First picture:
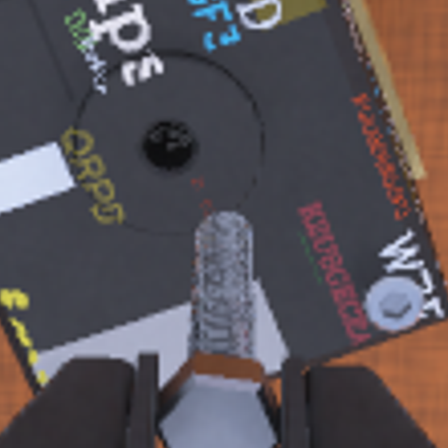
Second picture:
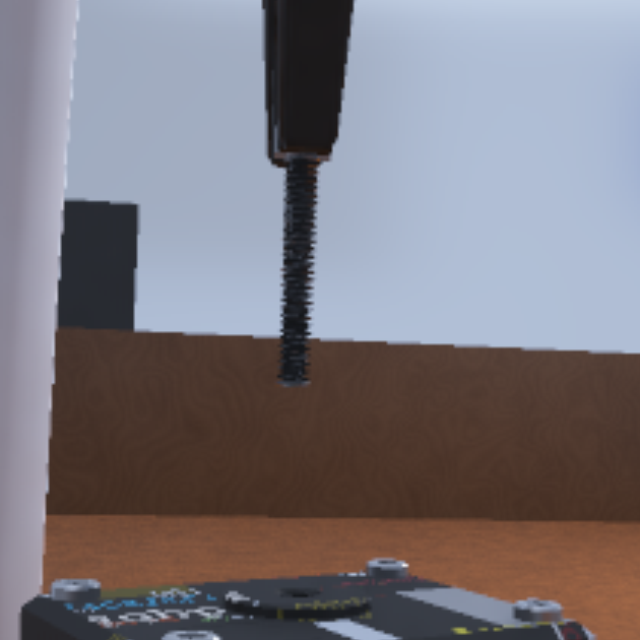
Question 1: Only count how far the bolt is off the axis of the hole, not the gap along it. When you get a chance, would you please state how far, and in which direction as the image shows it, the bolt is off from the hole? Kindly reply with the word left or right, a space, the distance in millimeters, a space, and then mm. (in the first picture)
right 6.0 mm
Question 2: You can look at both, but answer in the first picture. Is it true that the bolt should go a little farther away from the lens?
Yes
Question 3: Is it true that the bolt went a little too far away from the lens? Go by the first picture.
No
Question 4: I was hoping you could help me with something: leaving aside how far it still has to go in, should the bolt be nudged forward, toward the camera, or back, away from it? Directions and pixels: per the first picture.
back
